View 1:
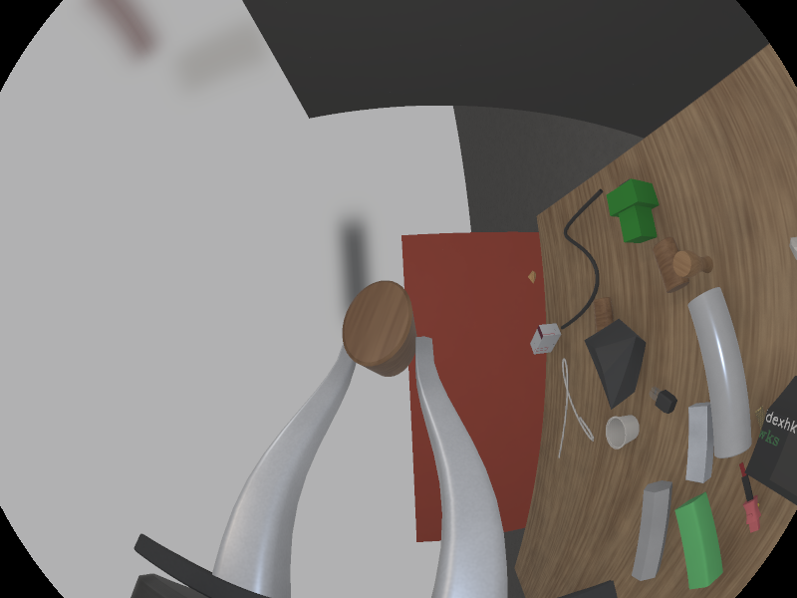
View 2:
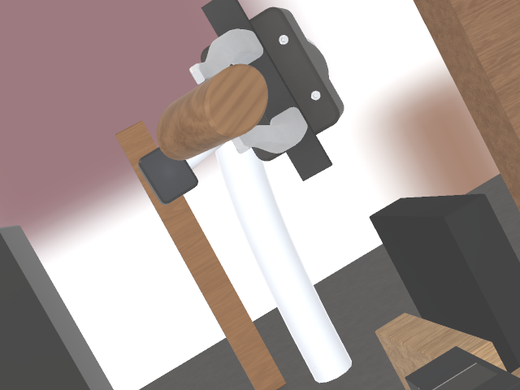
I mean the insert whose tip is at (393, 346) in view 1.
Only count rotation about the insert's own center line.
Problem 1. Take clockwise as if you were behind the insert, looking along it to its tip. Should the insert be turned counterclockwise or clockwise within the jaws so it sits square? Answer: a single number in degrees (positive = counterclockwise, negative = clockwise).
19.1
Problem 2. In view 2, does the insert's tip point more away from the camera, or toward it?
Toward
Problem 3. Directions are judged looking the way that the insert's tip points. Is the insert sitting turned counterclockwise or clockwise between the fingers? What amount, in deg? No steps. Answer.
19.1° clockwise
